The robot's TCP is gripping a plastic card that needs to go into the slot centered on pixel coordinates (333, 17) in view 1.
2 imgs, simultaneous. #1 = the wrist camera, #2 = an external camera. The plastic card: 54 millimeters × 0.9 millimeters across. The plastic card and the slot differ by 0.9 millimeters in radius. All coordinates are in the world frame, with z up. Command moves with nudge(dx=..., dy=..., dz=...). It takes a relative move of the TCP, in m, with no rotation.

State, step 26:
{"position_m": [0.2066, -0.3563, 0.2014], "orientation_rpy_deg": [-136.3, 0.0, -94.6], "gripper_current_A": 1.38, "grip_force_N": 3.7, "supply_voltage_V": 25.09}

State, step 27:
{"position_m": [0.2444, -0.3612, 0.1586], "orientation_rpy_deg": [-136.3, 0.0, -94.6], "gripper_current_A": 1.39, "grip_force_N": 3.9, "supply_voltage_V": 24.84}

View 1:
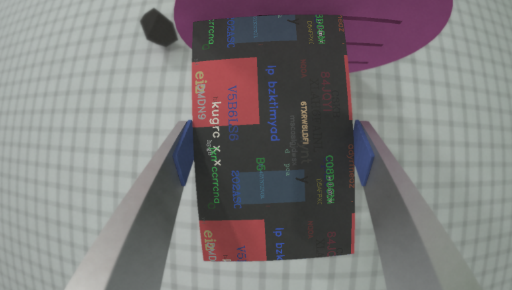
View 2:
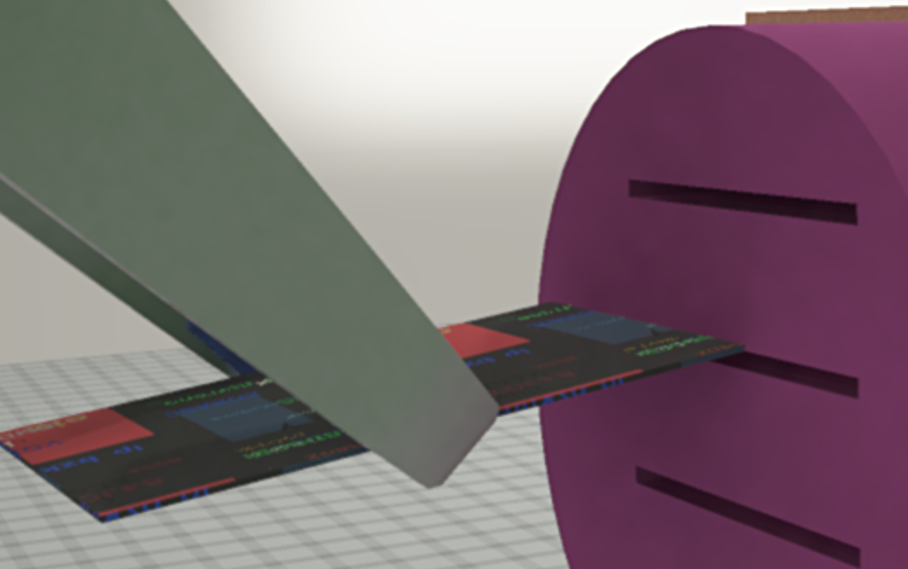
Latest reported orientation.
[-136.3, 0.0, -94.6]
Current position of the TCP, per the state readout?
[0.2444, -0.3612, 0.1586]
